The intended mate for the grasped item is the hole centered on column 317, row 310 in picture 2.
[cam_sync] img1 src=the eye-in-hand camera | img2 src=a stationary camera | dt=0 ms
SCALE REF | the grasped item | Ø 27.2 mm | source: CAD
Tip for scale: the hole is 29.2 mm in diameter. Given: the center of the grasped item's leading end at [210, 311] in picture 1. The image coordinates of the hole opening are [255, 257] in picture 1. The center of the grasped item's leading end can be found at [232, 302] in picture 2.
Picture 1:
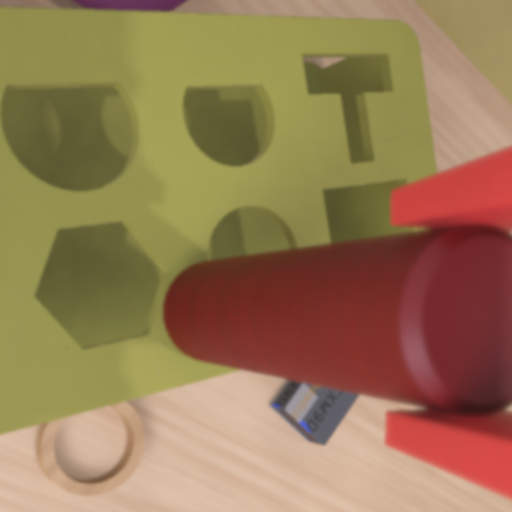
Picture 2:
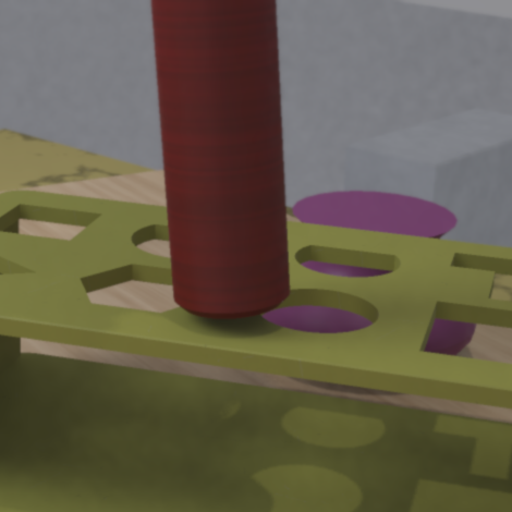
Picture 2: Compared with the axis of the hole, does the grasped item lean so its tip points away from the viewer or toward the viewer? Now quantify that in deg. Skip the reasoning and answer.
toward, 2 degrees
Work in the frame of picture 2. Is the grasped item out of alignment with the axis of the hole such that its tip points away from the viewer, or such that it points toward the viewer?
toward
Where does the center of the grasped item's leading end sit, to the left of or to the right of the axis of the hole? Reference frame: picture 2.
left
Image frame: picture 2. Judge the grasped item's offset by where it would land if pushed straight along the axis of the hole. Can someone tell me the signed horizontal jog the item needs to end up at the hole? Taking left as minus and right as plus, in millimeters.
+20 mm
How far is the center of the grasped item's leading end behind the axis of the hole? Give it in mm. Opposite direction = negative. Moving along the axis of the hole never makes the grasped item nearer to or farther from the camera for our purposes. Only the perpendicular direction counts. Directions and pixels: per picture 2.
-8
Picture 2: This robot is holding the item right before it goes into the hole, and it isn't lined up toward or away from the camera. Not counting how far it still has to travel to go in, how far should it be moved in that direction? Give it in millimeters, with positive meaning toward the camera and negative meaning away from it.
-8 mm
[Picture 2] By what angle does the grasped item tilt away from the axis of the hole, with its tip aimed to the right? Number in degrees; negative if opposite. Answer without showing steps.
+6
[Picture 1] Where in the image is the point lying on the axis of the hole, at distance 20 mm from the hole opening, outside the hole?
[291, 253]
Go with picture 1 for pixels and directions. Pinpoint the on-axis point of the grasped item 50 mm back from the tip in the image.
[289, 314]
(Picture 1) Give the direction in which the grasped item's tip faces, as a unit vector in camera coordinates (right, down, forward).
[-0.50, -0.03, 0.87]
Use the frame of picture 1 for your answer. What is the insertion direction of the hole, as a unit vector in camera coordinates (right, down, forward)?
[-0.59, -0.02, 0.81]
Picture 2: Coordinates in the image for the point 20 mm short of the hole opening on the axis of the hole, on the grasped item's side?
[323, 230]
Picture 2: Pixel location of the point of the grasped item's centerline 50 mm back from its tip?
[219, 88]
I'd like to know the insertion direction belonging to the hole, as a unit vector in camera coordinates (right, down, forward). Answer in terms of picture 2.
[-0.04, 0.94, 0.35]
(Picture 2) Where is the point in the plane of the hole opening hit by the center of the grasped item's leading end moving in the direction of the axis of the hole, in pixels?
[231, 317]
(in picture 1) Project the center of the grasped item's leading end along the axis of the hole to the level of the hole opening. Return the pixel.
[204, 311]
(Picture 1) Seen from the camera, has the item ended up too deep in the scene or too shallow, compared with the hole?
Too shallow
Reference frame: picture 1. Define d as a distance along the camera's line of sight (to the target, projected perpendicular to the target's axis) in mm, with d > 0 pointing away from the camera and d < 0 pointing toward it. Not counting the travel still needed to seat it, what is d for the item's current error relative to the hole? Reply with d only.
-16
